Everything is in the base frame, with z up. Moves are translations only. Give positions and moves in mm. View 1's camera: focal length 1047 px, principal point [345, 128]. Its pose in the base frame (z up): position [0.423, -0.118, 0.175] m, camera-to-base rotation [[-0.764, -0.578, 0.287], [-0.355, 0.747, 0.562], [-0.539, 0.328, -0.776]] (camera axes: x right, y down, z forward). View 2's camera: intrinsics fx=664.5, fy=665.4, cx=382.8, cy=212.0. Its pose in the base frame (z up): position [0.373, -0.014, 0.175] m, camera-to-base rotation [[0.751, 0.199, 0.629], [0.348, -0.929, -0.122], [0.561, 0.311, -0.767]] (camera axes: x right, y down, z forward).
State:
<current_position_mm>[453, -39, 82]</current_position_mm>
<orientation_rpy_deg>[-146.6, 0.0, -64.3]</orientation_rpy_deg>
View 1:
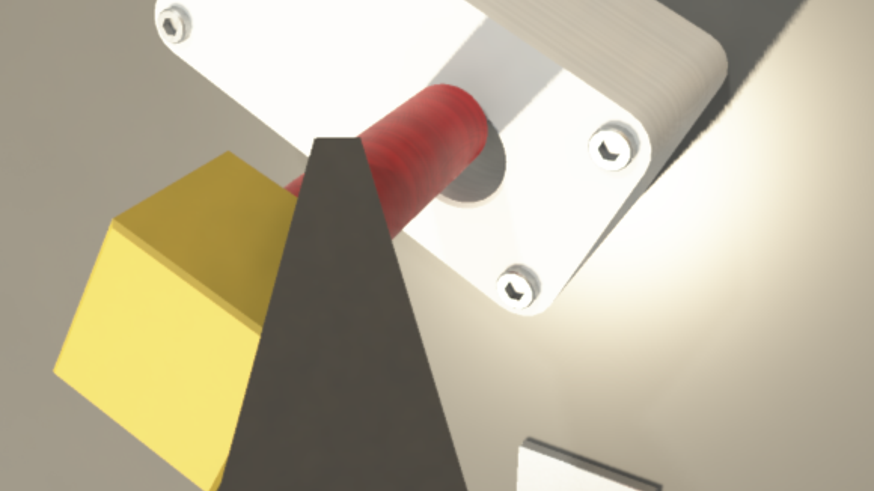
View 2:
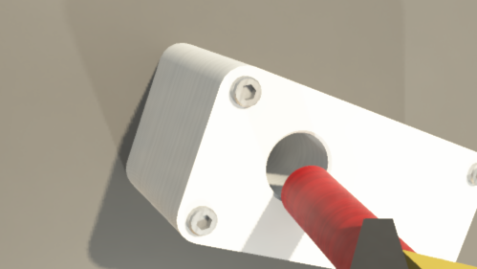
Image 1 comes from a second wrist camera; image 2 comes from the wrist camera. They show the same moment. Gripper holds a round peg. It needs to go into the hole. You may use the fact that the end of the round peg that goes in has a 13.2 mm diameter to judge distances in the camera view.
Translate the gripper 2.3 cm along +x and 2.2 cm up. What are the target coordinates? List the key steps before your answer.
Now at [453, -39, 82]
Move by [23, 0, 22]
x: 453 + 23 = 476
y: -39 + 0 = -39
z: 82 + 22 = 104
So: [476, -39, 104]

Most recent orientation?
[-146.6, 0.0, -64.3]

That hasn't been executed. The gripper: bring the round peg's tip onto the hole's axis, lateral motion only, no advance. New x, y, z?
[450, -34, 82]
